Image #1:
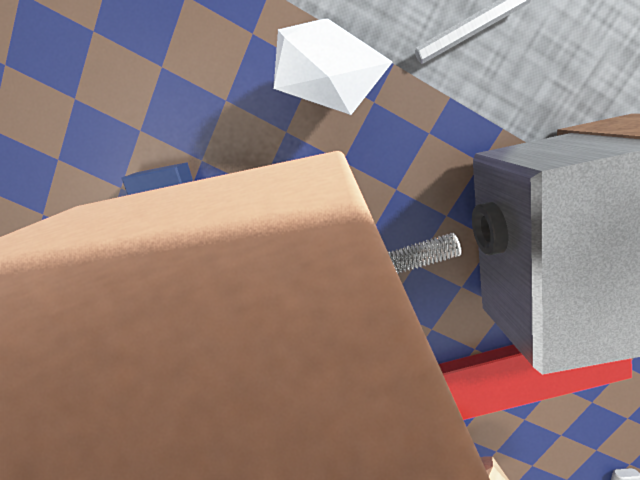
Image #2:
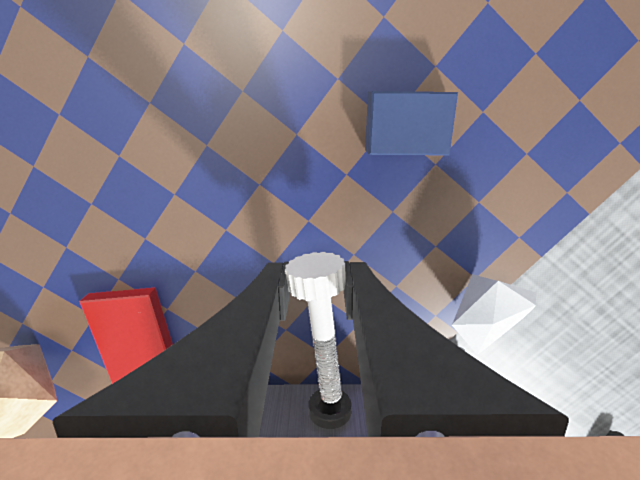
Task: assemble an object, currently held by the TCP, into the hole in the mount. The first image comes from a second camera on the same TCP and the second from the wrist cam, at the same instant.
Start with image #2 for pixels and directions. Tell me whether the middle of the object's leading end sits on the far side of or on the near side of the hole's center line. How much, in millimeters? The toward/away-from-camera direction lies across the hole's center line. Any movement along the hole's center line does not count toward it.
8 mm to the near side

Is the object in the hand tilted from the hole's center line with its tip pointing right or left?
Right
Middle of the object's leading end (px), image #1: (455, 244)
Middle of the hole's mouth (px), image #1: (482, 230)
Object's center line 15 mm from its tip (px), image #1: (410, 257)
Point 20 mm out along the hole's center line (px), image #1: (423, 242)
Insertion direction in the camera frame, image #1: [0.98, -0.20, -0.05]
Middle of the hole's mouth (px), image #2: (329, 402)
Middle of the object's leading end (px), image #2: (331, 395)
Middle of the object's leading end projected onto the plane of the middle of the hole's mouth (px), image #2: (331, 418)
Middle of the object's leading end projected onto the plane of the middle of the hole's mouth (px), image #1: (492, 236)

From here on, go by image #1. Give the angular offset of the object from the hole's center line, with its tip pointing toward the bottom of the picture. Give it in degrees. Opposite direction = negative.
-5

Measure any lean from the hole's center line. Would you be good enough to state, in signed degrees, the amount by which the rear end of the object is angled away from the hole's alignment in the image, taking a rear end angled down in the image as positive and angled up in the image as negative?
+5°

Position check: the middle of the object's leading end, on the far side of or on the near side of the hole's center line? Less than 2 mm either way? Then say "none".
Near side

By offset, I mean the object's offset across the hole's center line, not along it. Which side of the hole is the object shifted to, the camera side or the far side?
The camera side, 7 mm.
